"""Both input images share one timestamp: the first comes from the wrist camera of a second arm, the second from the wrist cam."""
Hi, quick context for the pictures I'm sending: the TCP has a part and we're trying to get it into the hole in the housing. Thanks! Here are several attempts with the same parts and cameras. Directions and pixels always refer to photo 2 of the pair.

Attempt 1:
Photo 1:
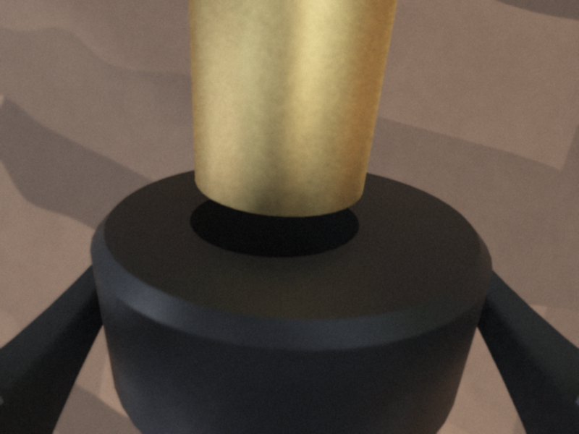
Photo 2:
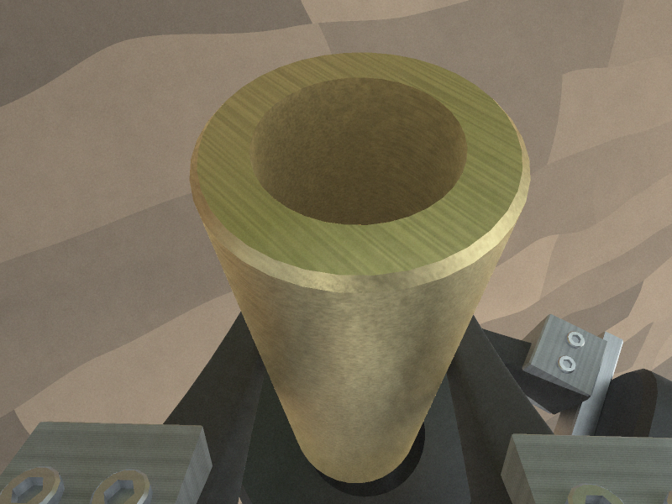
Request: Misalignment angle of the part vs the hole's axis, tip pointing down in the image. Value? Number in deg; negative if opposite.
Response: 0
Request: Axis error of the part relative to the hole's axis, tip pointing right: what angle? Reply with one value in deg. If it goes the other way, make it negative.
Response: -4

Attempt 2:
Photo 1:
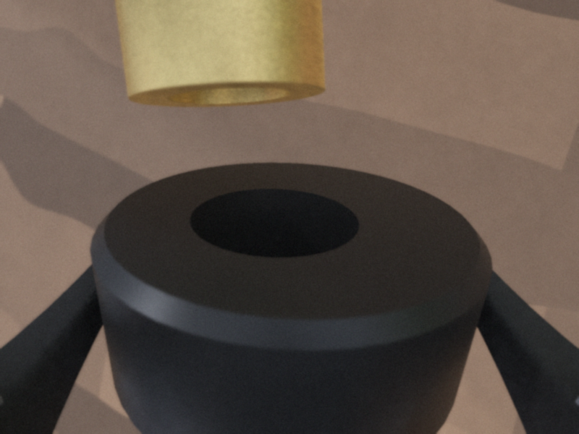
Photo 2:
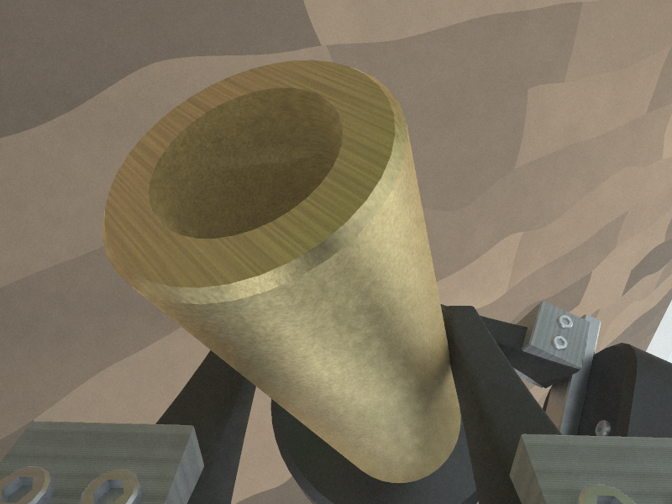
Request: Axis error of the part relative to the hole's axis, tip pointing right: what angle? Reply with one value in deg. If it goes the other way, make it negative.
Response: 13

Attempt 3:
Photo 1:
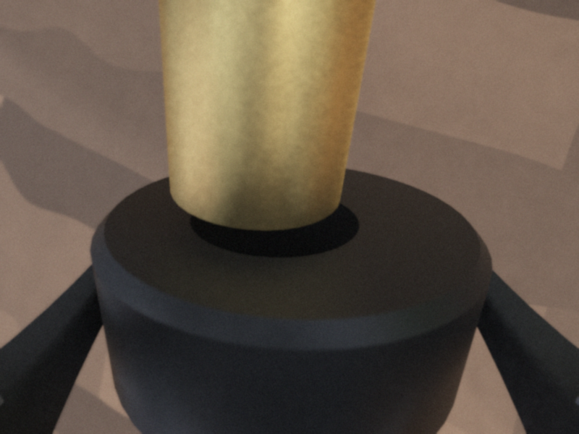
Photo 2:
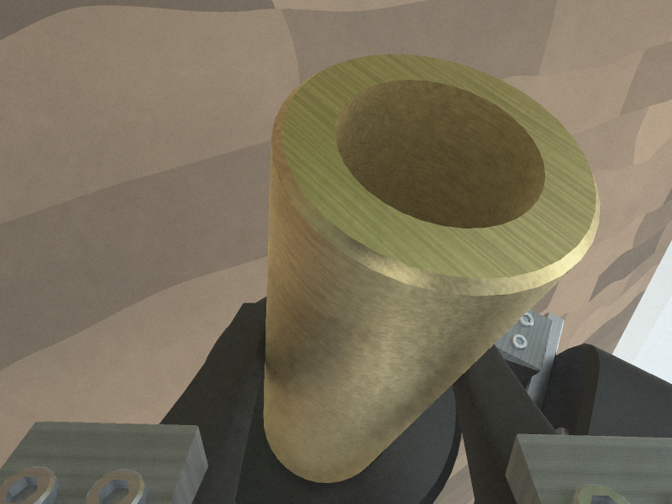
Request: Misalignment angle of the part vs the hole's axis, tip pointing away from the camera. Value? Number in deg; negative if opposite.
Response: 0
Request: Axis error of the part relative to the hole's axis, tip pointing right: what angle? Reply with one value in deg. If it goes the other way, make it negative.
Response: -6

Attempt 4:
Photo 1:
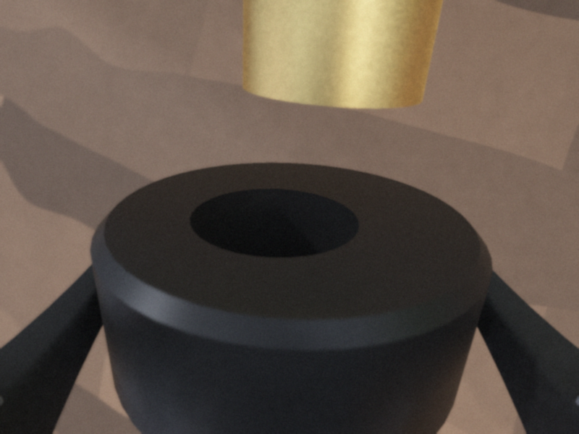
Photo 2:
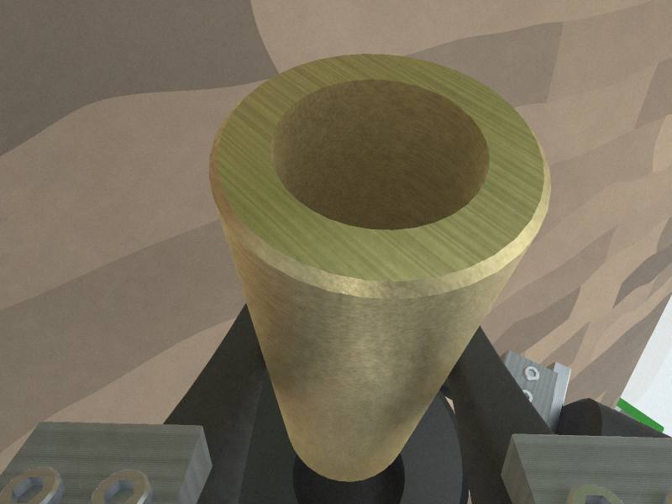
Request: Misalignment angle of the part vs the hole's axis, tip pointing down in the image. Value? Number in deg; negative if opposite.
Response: 0
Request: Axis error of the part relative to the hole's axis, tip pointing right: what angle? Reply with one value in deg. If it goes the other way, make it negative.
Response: -3
